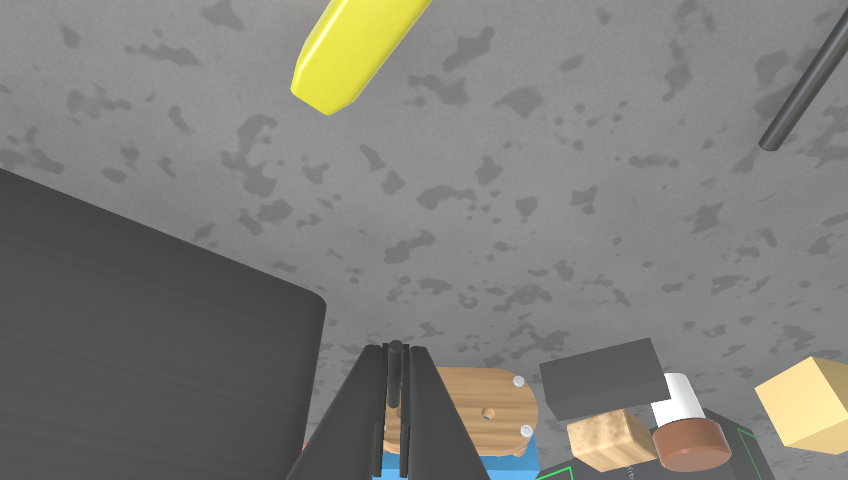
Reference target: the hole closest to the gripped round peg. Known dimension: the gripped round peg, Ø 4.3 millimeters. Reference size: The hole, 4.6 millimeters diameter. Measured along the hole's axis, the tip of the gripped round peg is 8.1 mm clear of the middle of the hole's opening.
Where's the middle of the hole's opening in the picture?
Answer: (402, 411)
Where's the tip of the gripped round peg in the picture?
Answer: (393, 402)
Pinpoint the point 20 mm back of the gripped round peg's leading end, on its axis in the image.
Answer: (394, 373)
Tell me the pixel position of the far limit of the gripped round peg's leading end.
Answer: (393, 398)
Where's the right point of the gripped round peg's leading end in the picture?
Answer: (398, 402)
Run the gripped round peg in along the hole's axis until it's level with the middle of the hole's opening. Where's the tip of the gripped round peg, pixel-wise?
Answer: (393, 413)
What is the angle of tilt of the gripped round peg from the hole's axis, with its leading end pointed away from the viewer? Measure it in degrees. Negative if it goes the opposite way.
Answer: 0
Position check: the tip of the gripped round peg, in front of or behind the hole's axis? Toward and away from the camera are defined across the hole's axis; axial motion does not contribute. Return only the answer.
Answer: in front
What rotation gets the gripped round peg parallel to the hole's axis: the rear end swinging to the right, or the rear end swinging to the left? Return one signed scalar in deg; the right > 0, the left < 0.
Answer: -1
